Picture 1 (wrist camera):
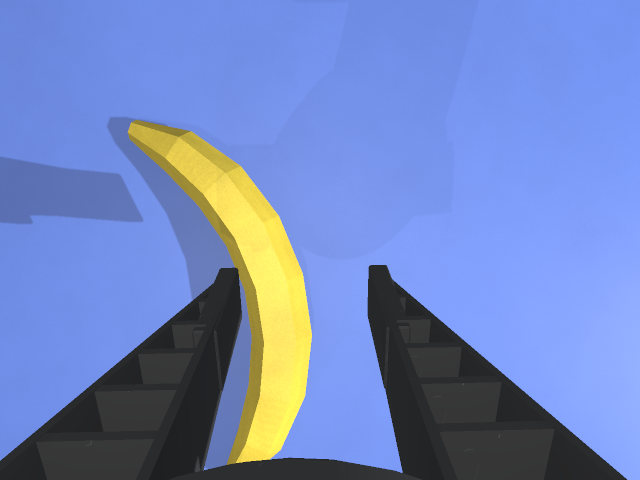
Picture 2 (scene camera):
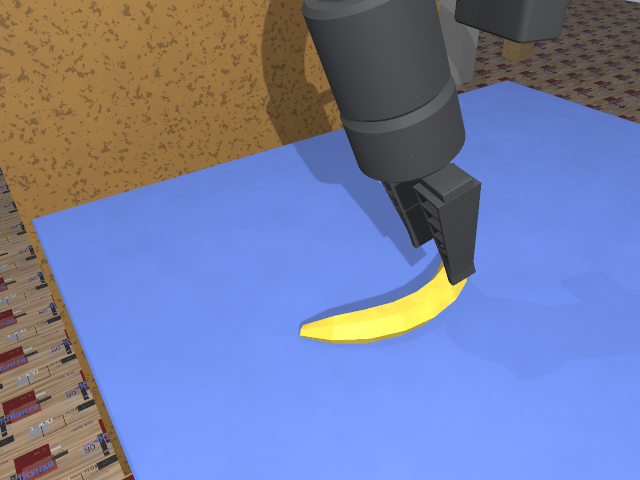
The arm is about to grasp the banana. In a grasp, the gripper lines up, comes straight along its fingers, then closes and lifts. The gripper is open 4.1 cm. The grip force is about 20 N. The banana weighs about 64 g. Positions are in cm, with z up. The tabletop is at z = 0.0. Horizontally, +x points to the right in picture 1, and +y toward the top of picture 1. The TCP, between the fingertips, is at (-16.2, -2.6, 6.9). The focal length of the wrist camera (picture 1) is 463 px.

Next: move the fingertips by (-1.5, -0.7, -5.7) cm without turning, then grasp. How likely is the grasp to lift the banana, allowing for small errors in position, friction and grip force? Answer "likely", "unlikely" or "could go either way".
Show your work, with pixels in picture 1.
Open fingertips: (226, 291) and (319, 289)
Their height above the table: 1.2 cm
Way in: clear.
The fingers overlap it by 1.5 cm from their tips.
Width at the pads: 2.8 cm
Once gripped, the pads press on it about 20° from head-on.
Weight: about 64 g
Center of mass: (250, 287)
The pads can hold that.
Answer: likely

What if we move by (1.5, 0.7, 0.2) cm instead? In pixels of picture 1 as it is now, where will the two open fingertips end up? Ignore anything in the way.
(285, 273) and (414, 270)

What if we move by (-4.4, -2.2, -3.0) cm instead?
(138, 339) and (244, 336)
